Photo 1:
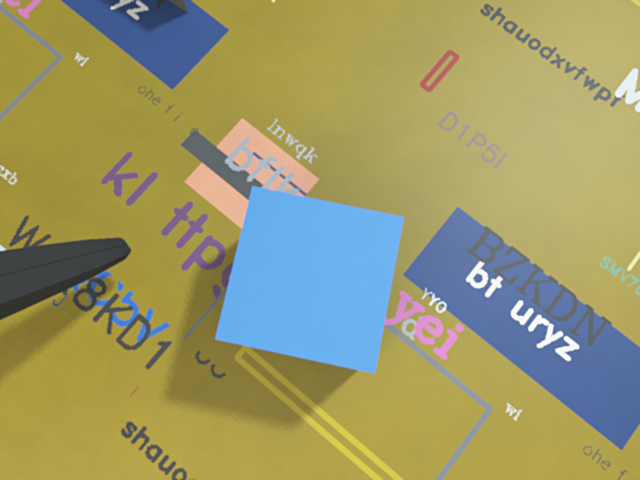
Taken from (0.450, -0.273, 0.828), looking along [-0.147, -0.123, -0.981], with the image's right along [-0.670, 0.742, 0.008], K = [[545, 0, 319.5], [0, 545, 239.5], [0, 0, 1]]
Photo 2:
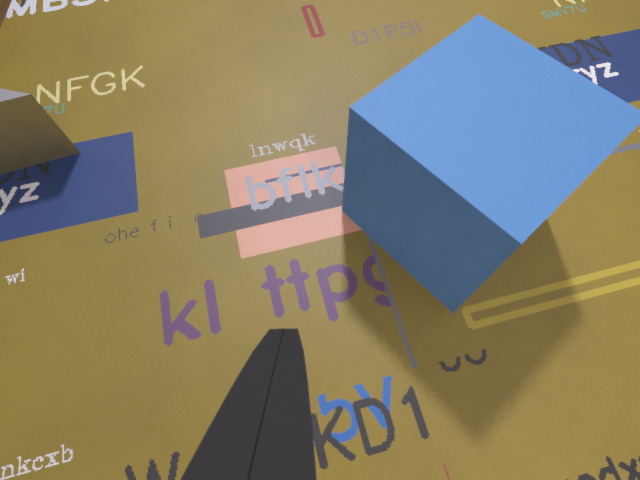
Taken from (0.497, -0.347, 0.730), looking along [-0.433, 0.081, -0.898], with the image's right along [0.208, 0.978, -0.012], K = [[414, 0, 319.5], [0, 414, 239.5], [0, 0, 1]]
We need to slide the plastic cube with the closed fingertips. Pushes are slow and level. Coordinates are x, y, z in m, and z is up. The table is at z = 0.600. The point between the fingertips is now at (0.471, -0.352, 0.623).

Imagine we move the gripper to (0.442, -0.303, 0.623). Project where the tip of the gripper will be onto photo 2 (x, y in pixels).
(429, 206)

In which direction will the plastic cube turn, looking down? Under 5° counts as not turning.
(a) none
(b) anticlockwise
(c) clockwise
a

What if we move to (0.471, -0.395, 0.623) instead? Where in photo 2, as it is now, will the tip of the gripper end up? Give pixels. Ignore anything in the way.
(112, 371)

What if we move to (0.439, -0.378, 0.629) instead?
(168, 237)

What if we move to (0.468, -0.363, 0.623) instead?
(238, 333)

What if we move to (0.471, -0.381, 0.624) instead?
(169, 358)

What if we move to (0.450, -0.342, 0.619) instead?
(306, 261)
